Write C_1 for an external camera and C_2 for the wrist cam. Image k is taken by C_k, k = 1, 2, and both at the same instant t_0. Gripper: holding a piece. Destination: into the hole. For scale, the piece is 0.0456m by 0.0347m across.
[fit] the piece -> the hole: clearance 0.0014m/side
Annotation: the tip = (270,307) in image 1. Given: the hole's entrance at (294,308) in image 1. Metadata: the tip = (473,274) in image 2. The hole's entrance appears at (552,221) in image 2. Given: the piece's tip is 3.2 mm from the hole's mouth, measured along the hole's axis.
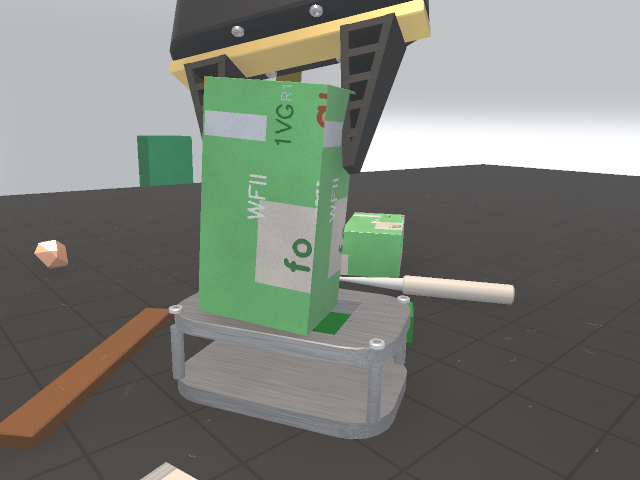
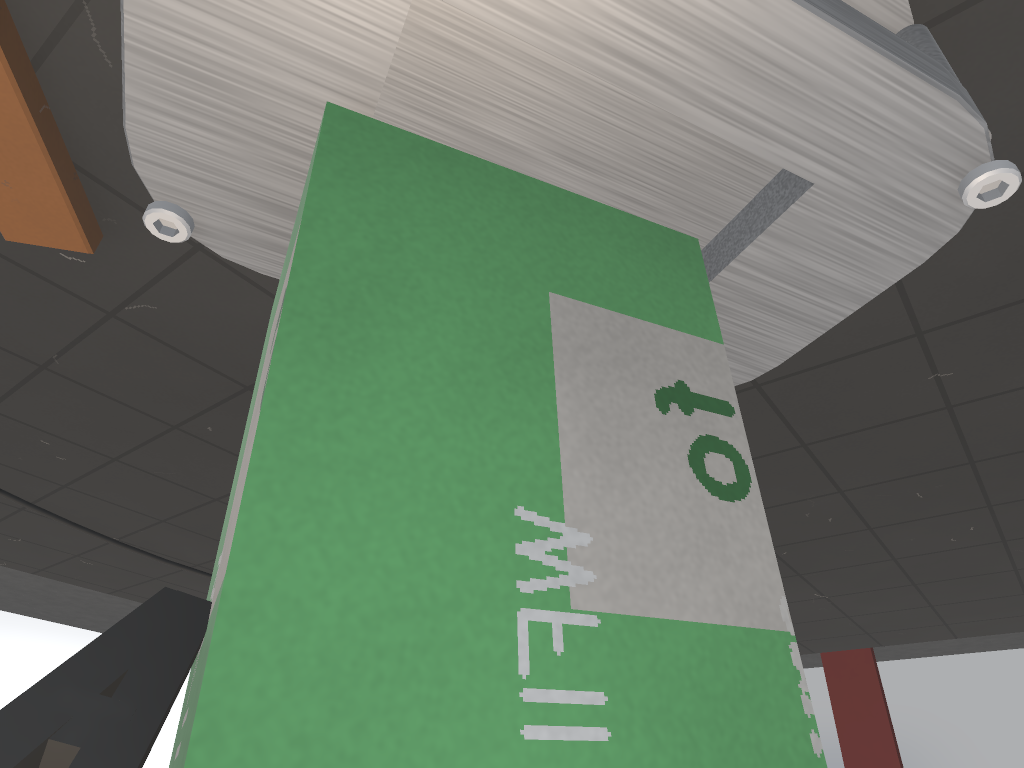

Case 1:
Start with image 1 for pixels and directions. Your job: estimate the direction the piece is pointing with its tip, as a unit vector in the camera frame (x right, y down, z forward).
[-0.08, 0.97, 0.24]

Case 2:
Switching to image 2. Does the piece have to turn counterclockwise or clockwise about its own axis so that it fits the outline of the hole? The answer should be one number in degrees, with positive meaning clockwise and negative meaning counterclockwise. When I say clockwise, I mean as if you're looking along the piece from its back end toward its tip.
0

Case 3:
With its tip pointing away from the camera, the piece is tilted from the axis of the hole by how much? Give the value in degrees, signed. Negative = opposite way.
-1

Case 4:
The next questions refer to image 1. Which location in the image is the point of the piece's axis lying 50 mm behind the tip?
(278,185)

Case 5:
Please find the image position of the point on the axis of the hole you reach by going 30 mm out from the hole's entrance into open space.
(295,239)

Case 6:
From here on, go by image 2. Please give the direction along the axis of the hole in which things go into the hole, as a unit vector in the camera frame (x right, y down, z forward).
[0.04, -0.83, 0.56]

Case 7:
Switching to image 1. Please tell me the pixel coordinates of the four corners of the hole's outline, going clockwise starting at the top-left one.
(221,315), (263,288), (361,302), (334,334)

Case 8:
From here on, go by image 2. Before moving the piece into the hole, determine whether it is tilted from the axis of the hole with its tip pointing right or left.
left

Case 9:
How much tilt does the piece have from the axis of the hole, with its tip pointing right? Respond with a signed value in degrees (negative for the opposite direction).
-3

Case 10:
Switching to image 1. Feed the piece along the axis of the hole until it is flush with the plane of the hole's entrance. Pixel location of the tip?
(270,314)

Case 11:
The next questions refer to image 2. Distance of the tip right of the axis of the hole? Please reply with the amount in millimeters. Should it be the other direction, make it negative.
-9.7

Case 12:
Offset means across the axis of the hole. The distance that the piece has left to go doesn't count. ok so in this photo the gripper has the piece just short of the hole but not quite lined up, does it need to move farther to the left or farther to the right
farther to the right

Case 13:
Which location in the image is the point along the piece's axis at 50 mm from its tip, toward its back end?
(468,692)

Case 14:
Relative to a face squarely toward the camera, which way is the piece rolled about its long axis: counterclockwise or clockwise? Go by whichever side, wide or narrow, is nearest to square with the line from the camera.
clockwise

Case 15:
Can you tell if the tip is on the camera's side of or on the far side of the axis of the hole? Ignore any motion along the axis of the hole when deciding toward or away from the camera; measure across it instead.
far side

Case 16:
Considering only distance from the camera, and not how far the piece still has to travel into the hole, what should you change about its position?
Move it closer to the camera

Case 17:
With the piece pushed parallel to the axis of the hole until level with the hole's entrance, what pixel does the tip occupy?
(475,257)

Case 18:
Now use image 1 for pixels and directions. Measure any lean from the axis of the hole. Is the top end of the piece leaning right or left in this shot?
Right.
